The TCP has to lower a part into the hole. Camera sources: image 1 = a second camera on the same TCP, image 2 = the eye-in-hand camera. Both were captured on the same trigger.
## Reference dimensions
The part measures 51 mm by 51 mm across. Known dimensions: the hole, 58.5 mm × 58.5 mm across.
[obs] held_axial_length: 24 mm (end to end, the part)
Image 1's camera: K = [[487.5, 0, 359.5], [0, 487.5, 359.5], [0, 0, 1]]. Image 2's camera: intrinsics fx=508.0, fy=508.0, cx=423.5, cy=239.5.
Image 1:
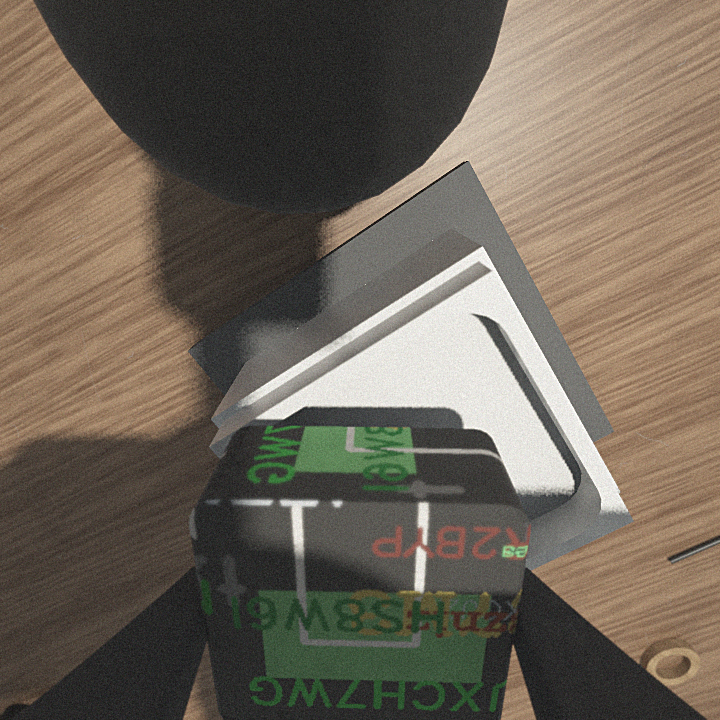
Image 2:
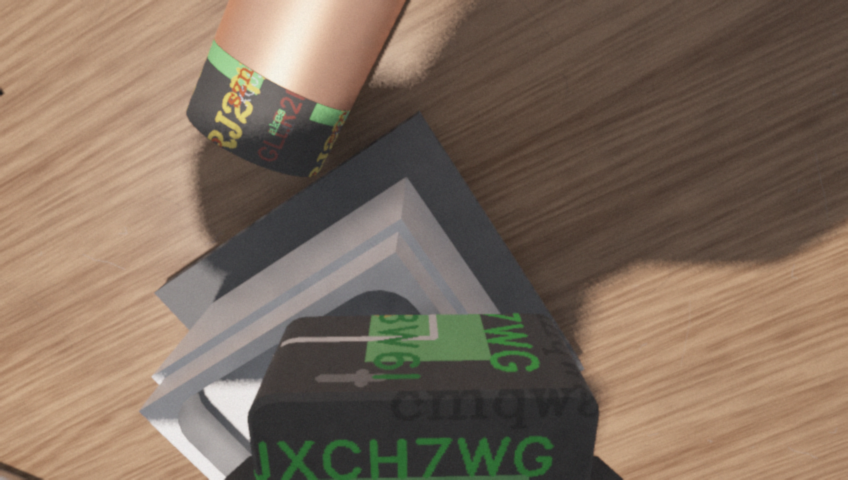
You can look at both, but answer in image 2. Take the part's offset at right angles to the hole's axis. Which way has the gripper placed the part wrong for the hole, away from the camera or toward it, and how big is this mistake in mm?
Toward the camera, 10.3 mm.
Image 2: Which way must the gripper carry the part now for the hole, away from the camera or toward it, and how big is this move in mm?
Away from the camera, 10.3 mm.
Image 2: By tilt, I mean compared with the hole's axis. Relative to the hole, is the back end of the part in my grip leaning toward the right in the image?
Yes
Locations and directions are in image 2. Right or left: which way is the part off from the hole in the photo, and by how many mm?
Right, 13.0 mm
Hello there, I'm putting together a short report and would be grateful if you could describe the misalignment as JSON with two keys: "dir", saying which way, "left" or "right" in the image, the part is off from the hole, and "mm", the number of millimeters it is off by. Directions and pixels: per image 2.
{"dir": "right", "mm": 13.0}
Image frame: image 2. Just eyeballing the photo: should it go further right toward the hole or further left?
It should go further left.
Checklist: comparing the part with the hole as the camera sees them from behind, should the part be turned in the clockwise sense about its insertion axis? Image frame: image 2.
No
